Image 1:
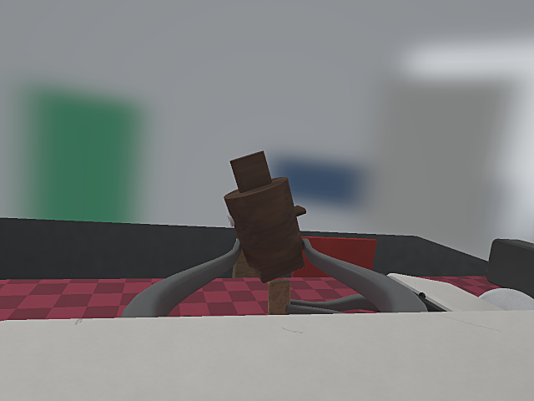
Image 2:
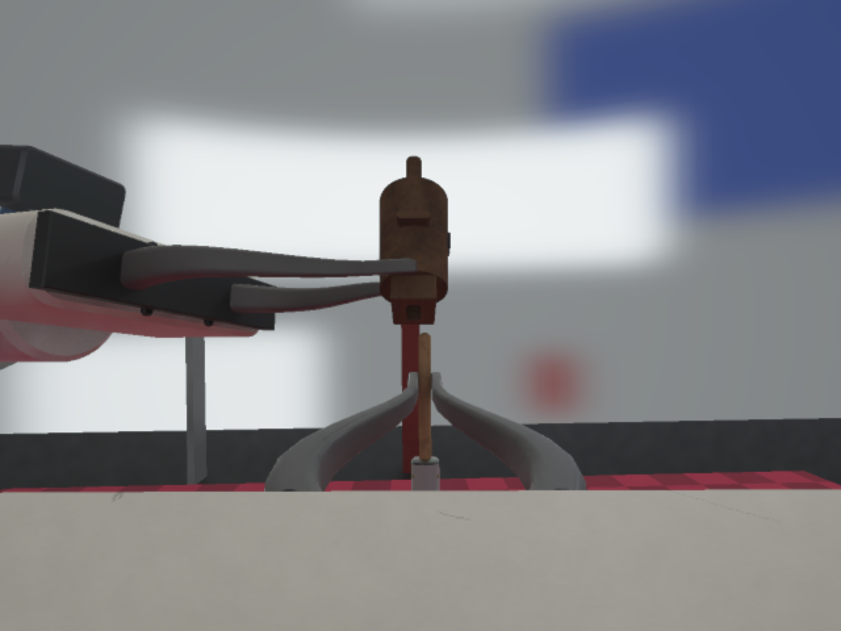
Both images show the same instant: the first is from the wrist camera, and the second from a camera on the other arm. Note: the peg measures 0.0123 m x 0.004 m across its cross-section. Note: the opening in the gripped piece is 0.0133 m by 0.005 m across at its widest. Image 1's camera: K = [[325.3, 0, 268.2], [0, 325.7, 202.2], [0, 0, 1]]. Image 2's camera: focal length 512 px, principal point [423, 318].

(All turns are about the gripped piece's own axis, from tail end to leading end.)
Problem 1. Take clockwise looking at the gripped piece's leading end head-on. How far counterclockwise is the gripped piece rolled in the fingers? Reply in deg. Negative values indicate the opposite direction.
-18.0

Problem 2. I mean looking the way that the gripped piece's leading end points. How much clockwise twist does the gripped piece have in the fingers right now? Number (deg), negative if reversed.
-18.0

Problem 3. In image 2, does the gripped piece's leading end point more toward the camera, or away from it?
toward

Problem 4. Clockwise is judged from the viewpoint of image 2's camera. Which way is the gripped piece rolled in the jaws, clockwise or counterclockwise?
clockwise

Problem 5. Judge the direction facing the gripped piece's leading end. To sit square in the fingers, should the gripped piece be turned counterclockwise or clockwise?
counterclockwise
